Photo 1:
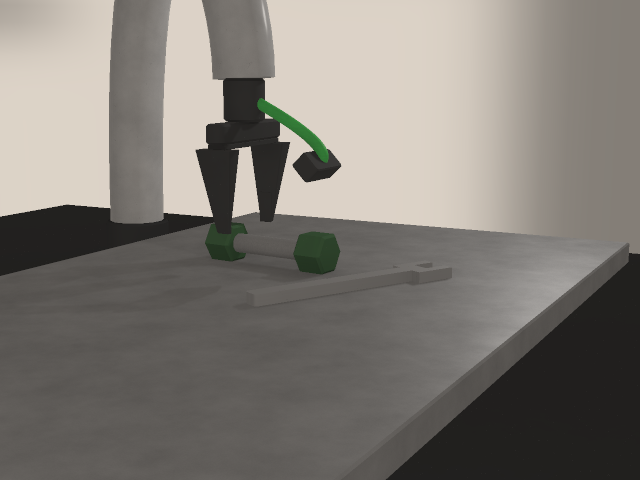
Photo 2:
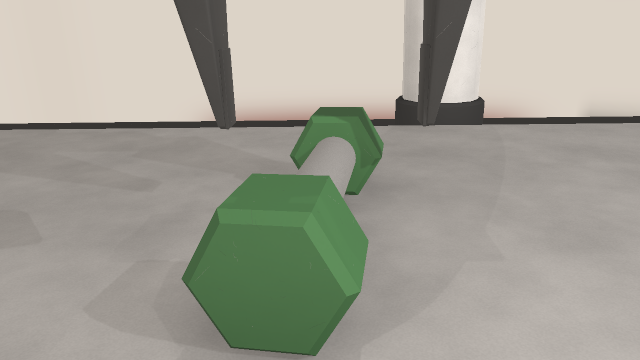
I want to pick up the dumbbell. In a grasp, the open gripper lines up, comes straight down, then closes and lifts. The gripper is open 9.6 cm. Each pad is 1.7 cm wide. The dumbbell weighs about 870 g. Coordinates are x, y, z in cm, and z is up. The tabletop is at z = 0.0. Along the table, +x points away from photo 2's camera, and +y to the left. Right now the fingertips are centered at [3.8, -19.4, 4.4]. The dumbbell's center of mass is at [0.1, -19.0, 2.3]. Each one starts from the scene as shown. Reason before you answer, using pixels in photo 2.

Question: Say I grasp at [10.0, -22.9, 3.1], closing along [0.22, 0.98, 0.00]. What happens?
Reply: Open fingertips: [306, 121] and [454, 124]
Their height above the table: 3.1 cm
Way in: clear.
Between the pads: nothing. They close 0.8 cm to the side of it.
Answer: The fingers miss it, and close on air.

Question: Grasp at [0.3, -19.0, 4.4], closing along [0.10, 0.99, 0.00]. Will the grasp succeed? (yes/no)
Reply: Open fingertips: [211, 139] and [428, 139]
Their height above the table: 4.4 cm
Way in: clear.
Between the pads: nothing. They close 1.0 cm short of it.
Answer: no

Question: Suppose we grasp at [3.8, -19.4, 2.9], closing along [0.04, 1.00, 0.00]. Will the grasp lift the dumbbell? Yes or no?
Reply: Open fingertips: [235, 154] and [418, 151]
Their height above the table: 2.9 cm
Way in: clear.
The fingers overlap it by 0.6 cm from their tips.
They meet a corner or a slope.
That's too steep for friction to hold.
Answer: No

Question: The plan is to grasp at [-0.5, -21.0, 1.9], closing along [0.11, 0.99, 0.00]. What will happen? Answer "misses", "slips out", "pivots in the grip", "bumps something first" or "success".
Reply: Open fingertips: [257, 195] and [475, 199]
Their height above the table: 1.9 cm
Way in: clear.
The fingers overlap it by 1.5 cm from their tips.
Width at the pads: 2.4 cm
Once gripped, the pads press on it head-on.
Weight: about 870 g
Center of mass: [318, 187], 0.4 cm horizontally from the middle of where it's gripped
The pads can hold that.
Answer: success

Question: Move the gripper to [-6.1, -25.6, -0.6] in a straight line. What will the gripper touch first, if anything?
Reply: Path of the gripper's tip: [325, 124] to [513, 321]
Height above the table: 4.4 cm to -0.6 cm
After 6.1 cm, a finger hits the dumbbell at [283, 201].
Answer: The dumbbell
